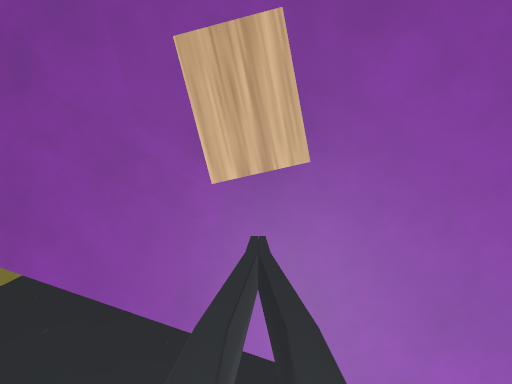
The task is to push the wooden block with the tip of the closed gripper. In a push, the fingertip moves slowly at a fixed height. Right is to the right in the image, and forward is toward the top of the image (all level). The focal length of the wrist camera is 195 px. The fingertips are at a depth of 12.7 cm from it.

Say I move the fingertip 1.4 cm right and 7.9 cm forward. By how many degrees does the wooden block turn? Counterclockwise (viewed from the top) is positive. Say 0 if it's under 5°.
24

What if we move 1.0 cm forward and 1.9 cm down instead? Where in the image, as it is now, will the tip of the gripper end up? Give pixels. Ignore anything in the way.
(258, 227)
